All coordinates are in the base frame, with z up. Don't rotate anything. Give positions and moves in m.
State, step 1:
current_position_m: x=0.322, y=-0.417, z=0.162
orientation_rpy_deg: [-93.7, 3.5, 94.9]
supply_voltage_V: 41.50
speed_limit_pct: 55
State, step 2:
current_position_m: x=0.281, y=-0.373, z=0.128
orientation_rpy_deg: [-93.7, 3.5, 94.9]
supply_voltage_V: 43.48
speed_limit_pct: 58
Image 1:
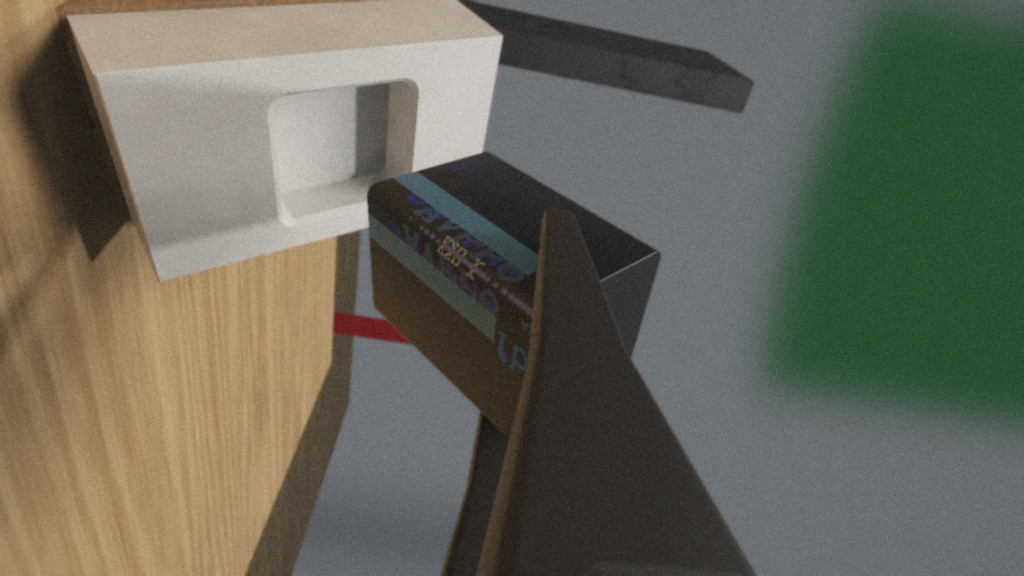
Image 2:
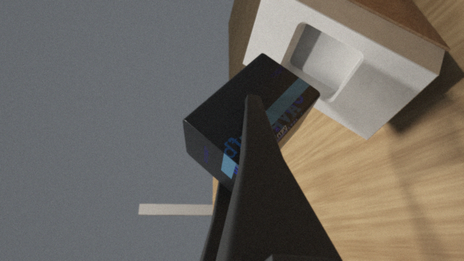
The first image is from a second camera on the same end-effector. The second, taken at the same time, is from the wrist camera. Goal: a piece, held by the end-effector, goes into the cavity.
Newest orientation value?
[-93.7, 3.5, 94.9]

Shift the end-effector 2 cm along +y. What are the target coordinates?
x=0.281, y=-0.353, z=0.128

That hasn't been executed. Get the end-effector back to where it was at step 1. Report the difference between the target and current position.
x=0.041, y=-0.044, z=0.034
